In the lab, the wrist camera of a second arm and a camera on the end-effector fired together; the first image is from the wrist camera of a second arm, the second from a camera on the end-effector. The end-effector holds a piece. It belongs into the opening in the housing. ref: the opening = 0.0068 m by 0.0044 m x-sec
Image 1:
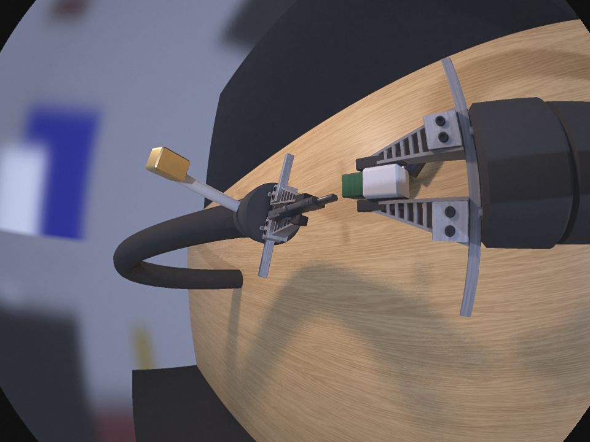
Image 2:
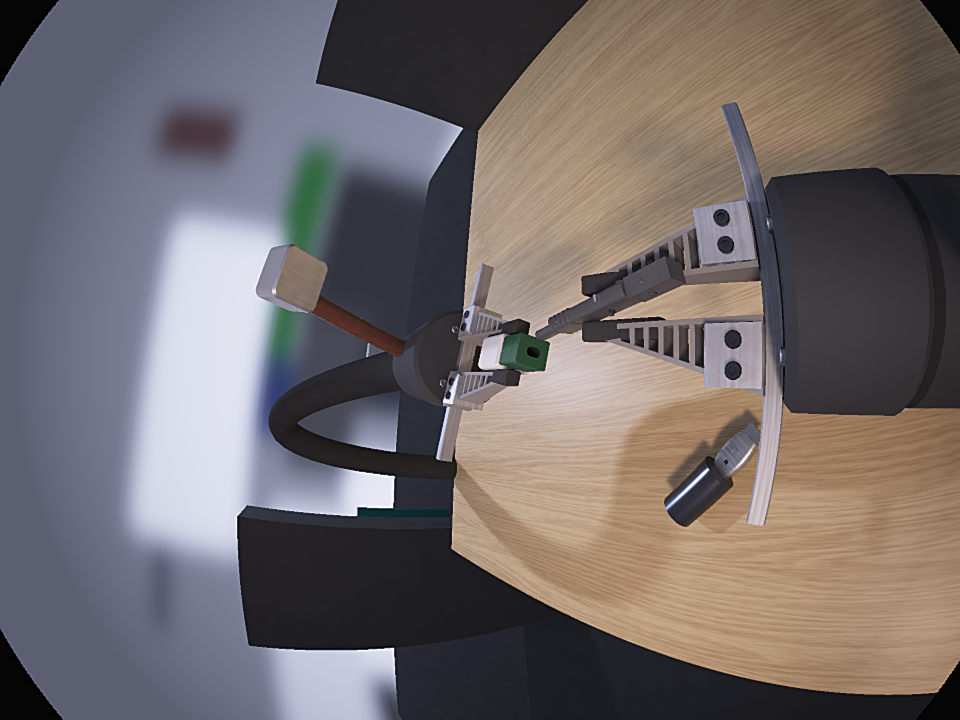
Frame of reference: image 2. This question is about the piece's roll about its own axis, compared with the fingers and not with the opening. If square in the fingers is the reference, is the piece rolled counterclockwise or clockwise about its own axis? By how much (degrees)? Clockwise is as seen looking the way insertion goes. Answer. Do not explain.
0°

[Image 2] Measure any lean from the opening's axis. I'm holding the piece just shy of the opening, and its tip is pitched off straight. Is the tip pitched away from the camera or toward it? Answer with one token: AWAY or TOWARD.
TOWARD

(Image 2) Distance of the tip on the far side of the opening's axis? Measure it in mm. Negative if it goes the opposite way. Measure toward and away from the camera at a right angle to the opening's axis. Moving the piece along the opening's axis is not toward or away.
-0.7

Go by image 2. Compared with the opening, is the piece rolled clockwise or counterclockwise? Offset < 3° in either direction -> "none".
counterclockwise

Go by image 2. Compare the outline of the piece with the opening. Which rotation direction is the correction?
Clockwise

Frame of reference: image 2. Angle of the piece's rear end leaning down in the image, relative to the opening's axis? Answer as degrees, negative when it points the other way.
-9

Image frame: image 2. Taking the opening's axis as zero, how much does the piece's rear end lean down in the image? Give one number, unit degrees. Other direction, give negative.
-9

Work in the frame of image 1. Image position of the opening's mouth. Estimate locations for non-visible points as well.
(349, 187)

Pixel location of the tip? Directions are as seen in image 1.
(334, 197)

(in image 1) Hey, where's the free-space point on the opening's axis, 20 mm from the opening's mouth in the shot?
(324, 190)

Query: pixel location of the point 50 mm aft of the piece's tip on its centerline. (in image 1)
(284, 212)

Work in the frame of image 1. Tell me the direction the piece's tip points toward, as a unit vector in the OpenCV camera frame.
[0.68, -0.17, -0.71]

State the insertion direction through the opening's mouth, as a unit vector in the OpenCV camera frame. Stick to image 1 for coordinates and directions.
[0.68, 0.00, -0.73]

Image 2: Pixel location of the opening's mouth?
(533, 352)

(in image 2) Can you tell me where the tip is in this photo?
(541, 335)

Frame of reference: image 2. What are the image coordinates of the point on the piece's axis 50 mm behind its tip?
(632, 291)

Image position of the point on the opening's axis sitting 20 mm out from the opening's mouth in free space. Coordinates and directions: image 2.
(561, 348)

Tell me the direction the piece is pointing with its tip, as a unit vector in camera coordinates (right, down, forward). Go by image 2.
[-0.45, 0.23, 0.86]

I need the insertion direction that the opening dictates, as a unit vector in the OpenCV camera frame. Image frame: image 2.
[-0.44, 0.06, 0.90]

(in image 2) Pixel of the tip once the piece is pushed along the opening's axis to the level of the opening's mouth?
(529, 337)

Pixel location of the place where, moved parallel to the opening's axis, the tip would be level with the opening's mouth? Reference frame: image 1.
(346, 196)

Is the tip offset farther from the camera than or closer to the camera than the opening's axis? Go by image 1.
closer

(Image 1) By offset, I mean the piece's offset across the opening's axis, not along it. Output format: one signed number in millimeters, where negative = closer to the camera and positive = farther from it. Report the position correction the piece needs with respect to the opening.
4.1
